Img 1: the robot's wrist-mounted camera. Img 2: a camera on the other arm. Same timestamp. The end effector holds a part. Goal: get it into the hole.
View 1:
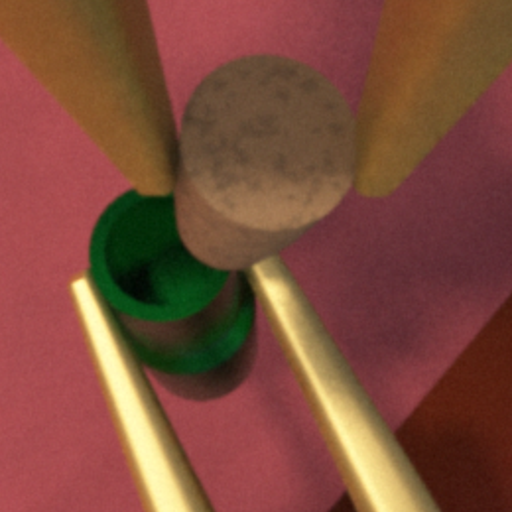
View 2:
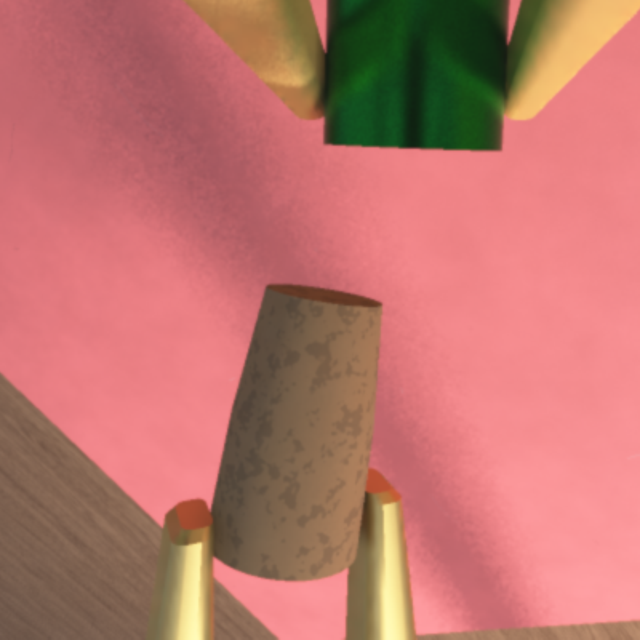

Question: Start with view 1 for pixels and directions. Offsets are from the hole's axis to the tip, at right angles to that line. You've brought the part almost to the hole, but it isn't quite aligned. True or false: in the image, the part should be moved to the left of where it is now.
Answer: True
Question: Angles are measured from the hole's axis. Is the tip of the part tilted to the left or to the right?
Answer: The tip is tilted to the left.
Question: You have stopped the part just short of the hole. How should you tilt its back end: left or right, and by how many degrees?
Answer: Left, 8.8°
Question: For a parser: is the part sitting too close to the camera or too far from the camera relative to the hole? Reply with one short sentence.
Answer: It is too close to the camera.
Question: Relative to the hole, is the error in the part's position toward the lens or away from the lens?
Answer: Toward the lens
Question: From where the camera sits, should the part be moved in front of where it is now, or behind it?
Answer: behind
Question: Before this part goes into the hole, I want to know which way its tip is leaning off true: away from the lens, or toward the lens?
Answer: Away from the lens
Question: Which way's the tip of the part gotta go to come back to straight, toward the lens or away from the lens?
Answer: Toward
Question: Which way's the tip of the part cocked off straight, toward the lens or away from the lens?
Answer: Away
